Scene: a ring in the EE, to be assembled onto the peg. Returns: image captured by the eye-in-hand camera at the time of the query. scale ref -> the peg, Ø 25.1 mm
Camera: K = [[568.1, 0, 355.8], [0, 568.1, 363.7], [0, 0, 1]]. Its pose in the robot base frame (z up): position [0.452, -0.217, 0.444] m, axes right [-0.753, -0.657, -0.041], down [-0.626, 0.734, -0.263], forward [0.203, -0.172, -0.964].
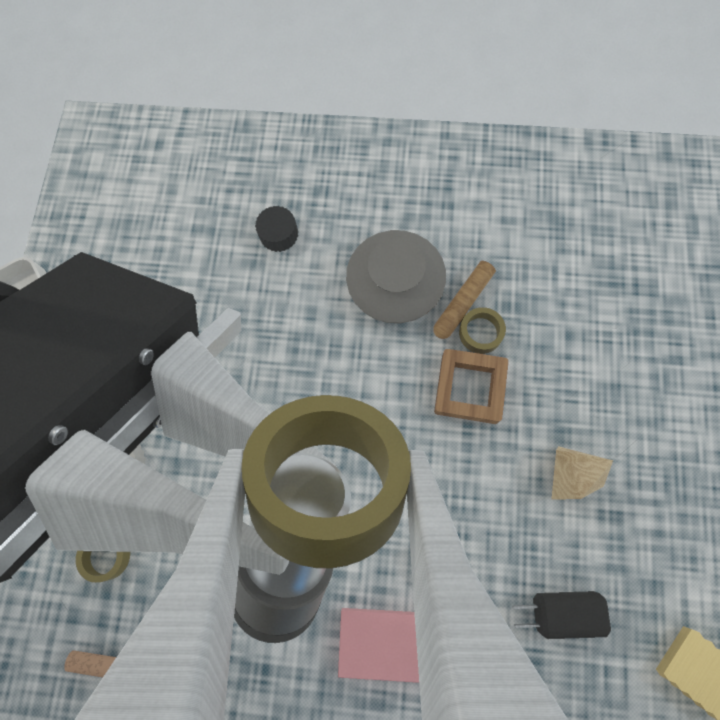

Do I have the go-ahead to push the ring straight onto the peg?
Not yet. Tilt the ring's rear end 9° right and 3° away from the camera, pivoting on its leading end. Shift the ring 5 mm left and 4 mm away from the camera. Then slide it straight on.
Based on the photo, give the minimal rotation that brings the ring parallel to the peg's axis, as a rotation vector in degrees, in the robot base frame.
[7, -5, -4]
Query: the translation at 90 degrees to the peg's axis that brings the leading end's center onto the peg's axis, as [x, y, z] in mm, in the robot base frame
[6.7, -1.0, -1.6]
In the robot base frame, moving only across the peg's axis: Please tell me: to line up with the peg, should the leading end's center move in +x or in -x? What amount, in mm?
7 mm +x
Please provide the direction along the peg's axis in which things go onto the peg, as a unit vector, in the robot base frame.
[-0.12, 0.51, -0.85]
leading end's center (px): (326, 492)
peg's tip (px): (304, 489)
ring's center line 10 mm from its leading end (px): (326, 470)
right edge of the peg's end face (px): (344, 501)
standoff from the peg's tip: 9 mm
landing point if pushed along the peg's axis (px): (320, 510)
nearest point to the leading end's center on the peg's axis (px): (309, 471)
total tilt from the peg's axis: 9°
